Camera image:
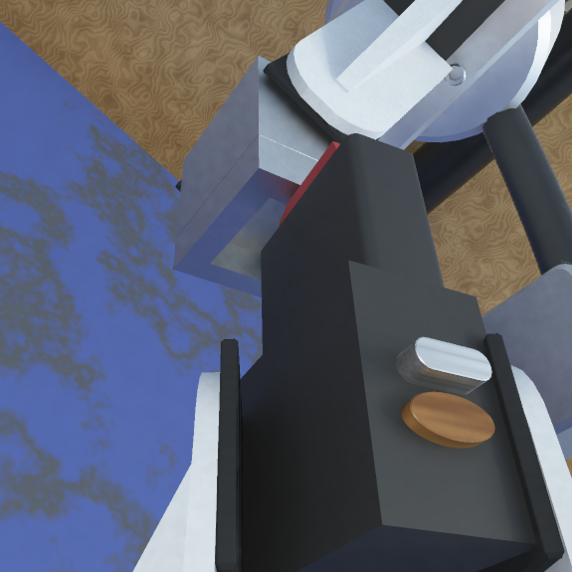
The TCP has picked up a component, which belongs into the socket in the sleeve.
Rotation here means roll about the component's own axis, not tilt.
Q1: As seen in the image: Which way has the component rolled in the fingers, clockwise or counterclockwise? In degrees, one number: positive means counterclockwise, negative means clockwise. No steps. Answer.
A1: -25.3
